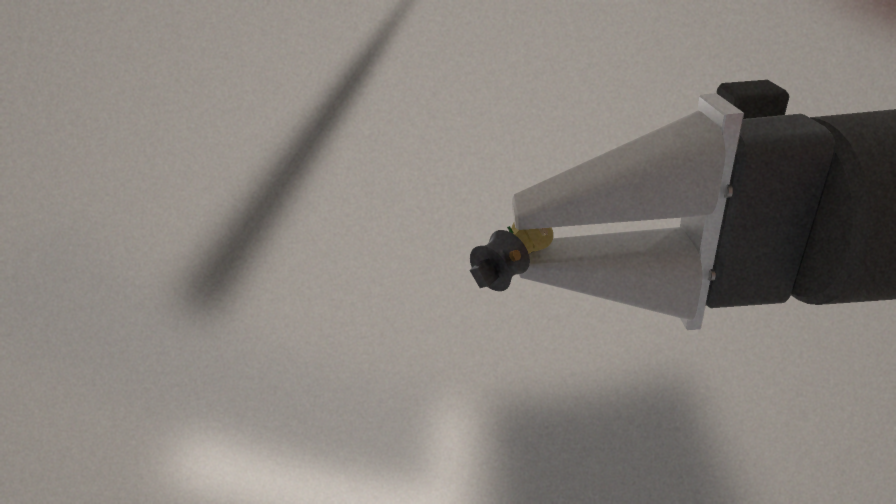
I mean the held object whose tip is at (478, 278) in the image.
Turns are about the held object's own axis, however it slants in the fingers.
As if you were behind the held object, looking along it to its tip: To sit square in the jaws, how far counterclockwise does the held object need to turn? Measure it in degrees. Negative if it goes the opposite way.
31.9
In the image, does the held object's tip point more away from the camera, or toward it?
Toward
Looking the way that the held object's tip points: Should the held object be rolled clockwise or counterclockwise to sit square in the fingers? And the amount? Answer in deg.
Counterclockwise, 31.9°
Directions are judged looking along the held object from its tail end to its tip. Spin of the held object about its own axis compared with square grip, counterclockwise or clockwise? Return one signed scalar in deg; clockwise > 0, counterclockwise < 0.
31.9
